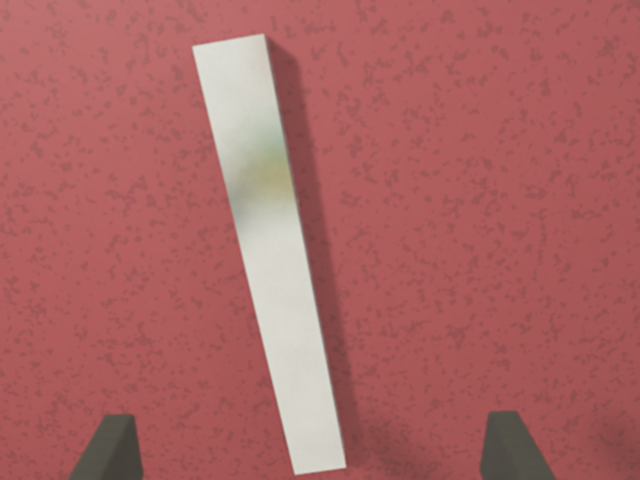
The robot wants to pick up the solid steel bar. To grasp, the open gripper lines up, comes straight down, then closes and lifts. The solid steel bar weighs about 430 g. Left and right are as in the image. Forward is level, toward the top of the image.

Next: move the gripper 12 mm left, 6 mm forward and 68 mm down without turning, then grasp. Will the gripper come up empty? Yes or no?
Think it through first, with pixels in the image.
Open fingertips: (165, 294) and (389, 293)
Their height above the table: 18 mm
Way in: clear.
Between the pads: nothing. They close 4 mm short of it.
Answer: Yes

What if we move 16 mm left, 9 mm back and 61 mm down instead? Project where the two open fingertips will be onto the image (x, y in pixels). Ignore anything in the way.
(155, 340) and (381, 338)

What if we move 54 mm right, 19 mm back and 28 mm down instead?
(355, 425) and (620, 422)
